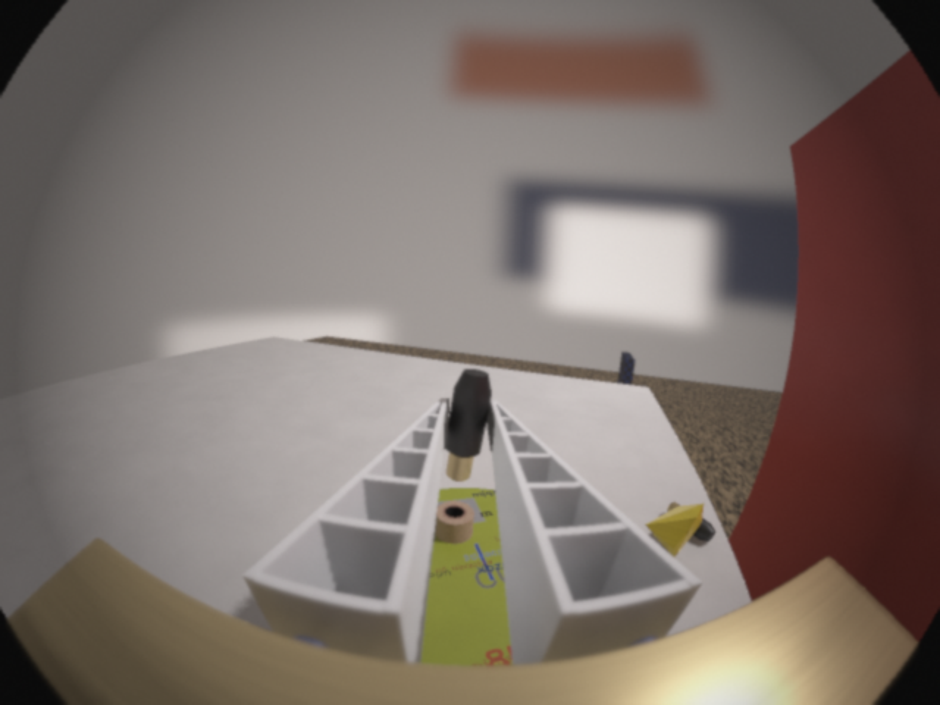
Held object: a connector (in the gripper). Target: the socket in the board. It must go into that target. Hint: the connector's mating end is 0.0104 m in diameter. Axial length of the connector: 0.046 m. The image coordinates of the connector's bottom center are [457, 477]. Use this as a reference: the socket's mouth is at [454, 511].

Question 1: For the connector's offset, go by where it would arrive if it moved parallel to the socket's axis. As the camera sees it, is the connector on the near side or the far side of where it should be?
the near side
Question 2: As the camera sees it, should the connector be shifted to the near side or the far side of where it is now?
the far side
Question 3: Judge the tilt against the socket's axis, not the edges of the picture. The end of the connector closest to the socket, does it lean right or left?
It leans left.
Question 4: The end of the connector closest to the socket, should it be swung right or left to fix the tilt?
It should be swung right.
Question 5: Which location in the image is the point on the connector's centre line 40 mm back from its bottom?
[473, 386]
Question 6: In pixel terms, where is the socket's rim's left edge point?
[444, 511]
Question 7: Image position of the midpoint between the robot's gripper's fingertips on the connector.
[468, 412]
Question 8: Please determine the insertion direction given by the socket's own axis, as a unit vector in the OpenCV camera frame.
[-0.05, 0.98, 0.19]
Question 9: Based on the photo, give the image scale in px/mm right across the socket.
1.8
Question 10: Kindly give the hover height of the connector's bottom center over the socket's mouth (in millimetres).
42.7 mm
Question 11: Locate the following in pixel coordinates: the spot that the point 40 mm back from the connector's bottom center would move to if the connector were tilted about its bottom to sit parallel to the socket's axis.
[461, 384]
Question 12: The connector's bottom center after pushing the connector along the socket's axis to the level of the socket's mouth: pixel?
[454, 548]
